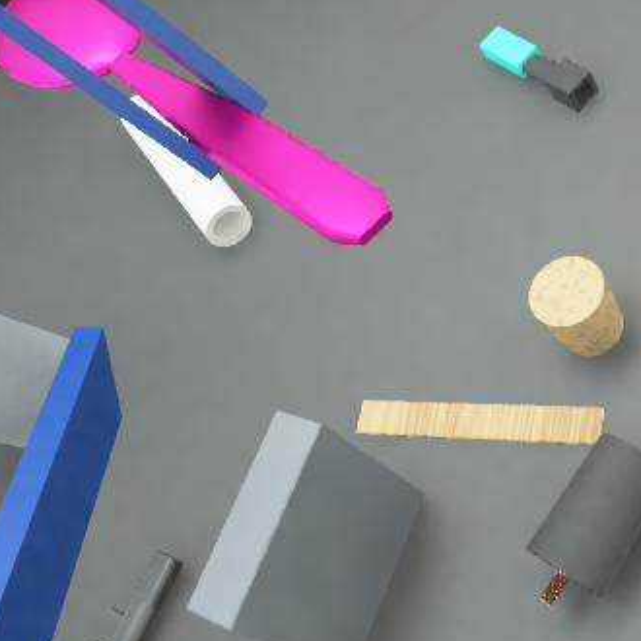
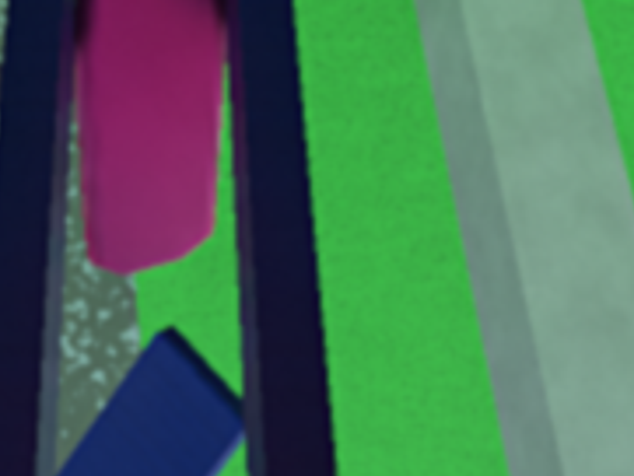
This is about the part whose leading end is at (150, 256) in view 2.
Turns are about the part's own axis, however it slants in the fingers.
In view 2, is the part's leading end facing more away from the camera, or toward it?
away
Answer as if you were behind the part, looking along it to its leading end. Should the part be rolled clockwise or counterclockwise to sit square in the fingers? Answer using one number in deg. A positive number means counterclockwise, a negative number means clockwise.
-17
